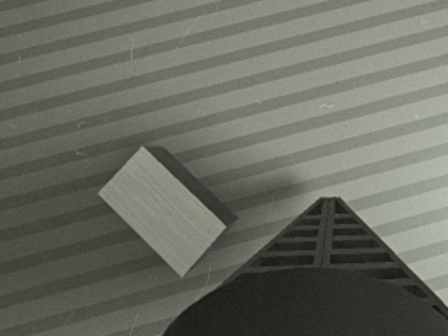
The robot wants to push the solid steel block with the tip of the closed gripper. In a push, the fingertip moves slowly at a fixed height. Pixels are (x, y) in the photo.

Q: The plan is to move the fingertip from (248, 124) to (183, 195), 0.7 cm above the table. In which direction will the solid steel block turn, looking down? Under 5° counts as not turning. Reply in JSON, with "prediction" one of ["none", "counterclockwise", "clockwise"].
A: {"prediction": "none"}
